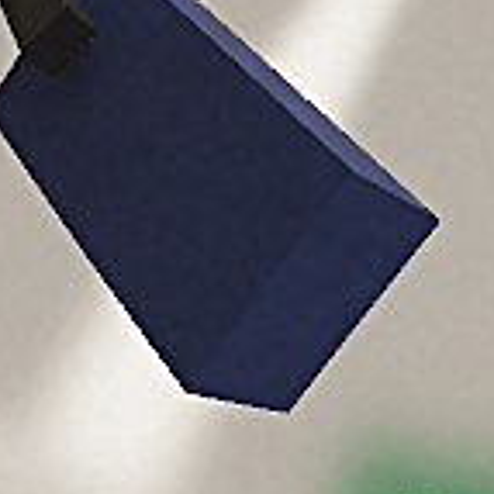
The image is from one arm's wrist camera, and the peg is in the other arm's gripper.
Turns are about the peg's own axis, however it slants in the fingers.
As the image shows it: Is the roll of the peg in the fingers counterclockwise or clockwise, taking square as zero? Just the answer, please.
Counterclockwise
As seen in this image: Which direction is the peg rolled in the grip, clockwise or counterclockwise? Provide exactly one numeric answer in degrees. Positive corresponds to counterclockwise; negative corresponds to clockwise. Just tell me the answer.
11.3
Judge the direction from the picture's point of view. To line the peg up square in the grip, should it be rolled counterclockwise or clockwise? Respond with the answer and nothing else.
Clockwise
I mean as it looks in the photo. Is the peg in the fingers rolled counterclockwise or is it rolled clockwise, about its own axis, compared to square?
Counterclockwise
